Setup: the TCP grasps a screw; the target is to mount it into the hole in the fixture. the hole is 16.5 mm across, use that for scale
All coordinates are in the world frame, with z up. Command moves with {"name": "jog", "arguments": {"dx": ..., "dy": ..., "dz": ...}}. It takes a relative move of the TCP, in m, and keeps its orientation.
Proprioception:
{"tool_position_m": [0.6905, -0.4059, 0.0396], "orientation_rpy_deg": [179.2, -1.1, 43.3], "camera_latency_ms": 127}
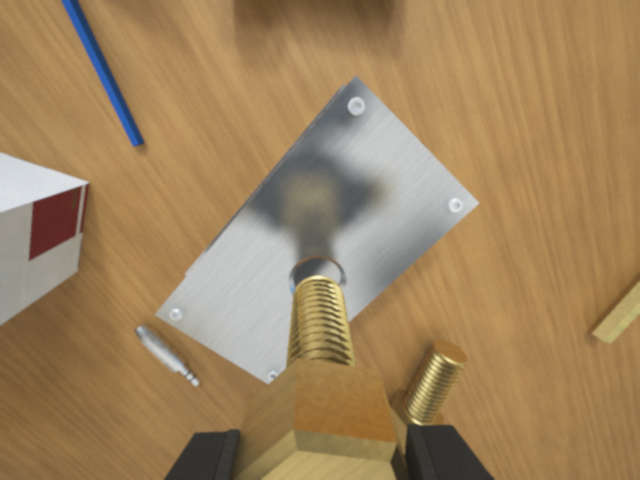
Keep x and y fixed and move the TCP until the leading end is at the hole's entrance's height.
{"name": "jog", "arguments": {"dx": 0.0000, "dy": 0.0000, "dz": -0.0091}}
